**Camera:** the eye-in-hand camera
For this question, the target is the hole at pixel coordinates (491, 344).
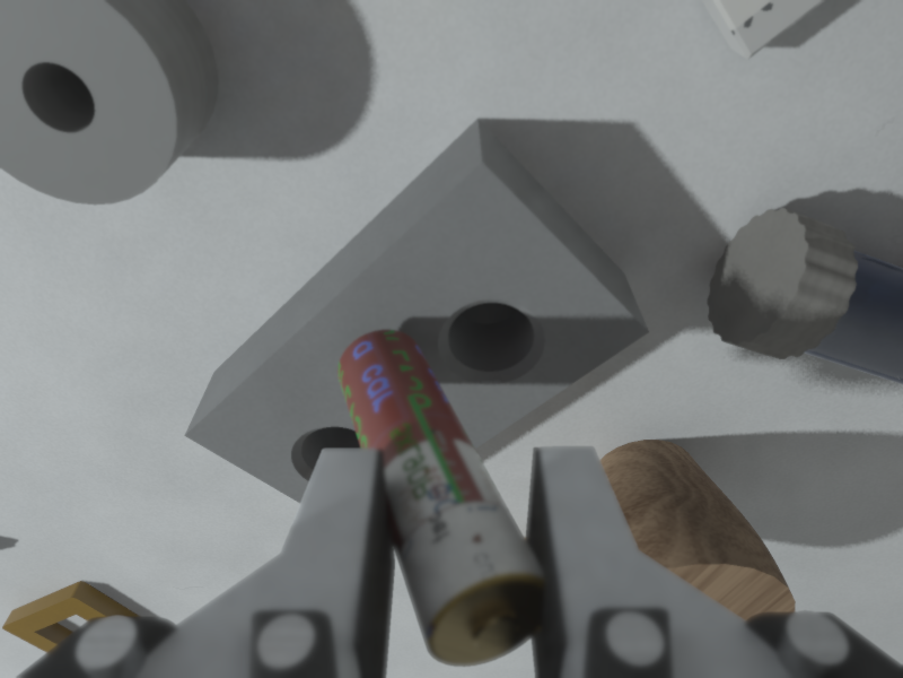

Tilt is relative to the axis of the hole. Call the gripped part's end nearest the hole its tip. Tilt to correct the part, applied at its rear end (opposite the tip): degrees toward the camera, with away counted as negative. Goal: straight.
-5°
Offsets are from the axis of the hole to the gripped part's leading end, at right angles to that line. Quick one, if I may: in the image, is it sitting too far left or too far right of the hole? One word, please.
left
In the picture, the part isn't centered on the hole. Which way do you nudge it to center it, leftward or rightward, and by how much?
Rightward, 18.6 mm
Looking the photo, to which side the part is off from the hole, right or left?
Left
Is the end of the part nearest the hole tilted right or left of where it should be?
left
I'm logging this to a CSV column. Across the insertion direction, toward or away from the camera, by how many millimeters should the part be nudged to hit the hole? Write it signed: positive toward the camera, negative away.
1.9
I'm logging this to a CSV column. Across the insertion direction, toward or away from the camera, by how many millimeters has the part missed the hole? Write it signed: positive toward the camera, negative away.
-1.9
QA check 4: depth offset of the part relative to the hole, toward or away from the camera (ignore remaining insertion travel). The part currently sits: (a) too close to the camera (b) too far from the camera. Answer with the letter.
b
